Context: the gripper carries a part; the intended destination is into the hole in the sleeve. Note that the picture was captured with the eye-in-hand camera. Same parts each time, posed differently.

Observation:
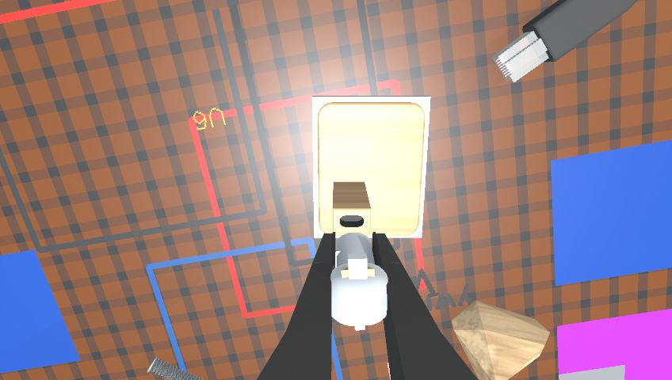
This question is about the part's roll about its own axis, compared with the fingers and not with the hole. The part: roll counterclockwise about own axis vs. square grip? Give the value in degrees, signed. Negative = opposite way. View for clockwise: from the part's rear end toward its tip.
3
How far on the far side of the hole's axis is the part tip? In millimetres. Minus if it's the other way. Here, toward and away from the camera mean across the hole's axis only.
2
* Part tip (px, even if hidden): x=352, y=236
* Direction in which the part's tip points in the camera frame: [0.00, -0.28, 0.96]

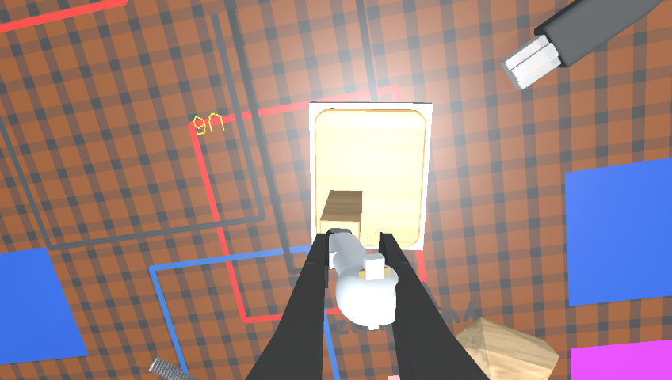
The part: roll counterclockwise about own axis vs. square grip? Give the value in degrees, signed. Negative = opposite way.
0
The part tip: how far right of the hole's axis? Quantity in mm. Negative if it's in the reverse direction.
0
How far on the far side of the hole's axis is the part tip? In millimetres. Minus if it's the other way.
0
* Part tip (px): x=337, y=236
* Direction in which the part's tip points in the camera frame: [-0.22, -0.29, 0.93]

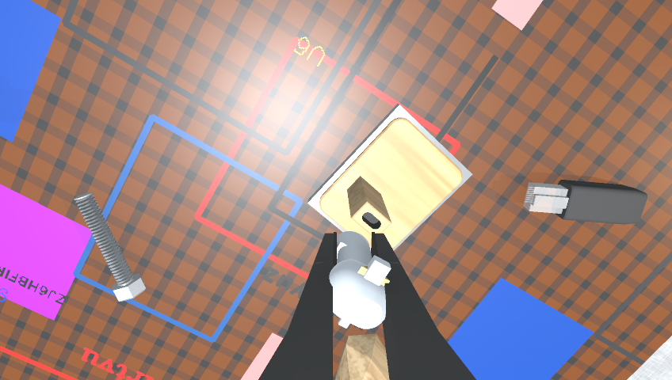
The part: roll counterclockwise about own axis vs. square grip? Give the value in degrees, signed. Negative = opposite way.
-30
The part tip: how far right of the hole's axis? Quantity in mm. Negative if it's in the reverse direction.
-7
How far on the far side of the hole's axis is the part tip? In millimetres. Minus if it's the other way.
-5
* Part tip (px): x=352, y=236
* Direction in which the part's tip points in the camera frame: [0.00, -0.28, 0.96]

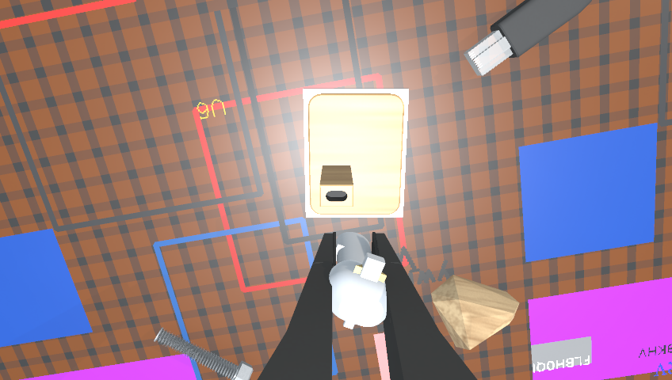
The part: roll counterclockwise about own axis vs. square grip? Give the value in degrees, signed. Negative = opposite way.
-20
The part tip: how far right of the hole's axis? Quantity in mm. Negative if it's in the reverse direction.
5
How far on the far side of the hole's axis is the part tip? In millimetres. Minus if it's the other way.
5
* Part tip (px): x=352, y=236
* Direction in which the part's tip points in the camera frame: [-0.01, -0.27, 0.96]

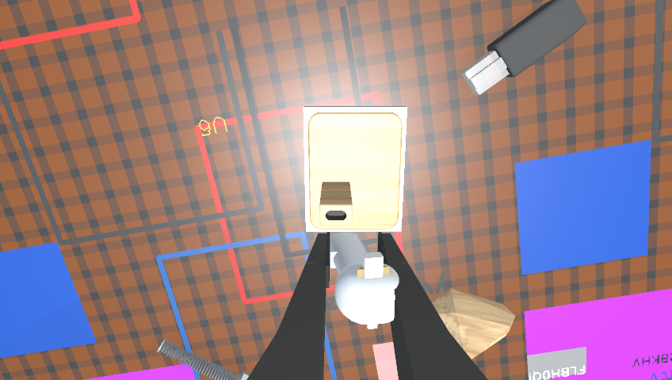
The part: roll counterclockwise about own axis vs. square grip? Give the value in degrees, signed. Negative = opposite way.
0
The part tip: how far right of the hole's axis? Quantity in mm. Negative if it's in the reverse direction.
1
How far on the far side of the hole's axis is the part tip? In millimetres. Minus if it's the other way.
-4
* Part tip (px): x=340, y=236
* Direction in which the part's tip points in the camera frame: [-0.19, -0.27, 0.94]

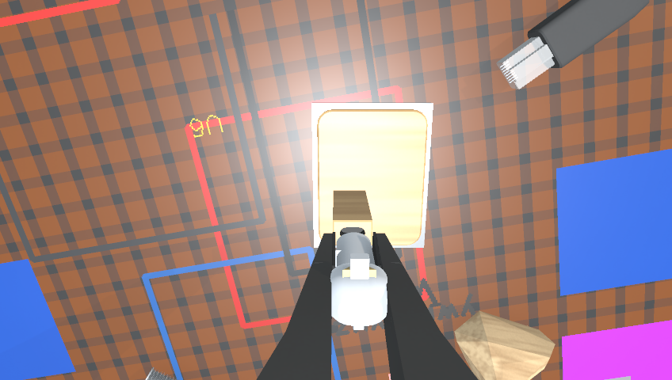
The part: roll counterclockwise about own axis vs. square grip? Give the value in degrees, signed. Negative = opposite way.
0
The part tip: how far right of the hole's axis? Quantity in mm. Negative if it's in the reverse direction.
0
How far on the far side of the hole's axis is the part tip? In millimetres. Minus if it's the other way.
0
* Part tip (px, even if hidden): x=352, y=236
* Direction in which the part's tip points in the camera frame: [0.00, -0.28, 0.96]

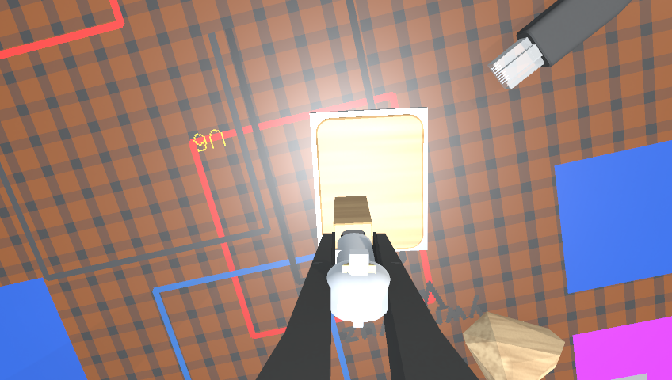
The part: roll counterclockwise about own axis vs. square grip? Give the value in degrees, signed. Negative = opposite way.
0
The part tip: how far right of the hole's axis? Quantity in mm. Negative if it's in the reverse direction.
0
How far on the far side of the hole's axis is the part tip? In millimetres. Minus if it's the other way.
-1
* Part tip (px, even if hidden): x=353, y=237
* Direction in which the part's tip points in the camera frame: [0.01, -0.25, 0.97]
